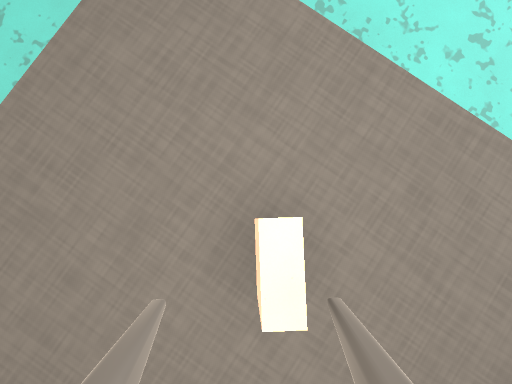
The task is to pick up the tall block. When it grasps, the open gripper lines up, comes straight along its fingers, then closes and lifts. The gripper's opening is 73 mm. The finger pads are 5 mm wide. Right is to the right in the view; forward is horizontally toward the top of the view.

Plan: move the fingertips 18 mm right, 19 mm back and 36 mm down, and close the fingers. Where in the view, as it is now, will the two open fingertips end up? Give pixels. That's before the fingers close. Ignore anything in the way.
(213, 321) and (344, 320)

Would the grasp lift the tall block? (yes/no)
no

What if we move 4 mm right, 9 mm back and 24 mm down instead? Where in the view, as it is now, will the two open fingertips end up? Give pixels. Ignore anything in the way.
(185, 310) and (325, 308)

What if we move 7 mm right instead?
(182, 302) and (343, 301)

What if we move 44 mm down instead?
(184, 284) and (309, 283)

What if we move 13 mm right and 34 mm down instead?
(204, 287) and (335, 286)
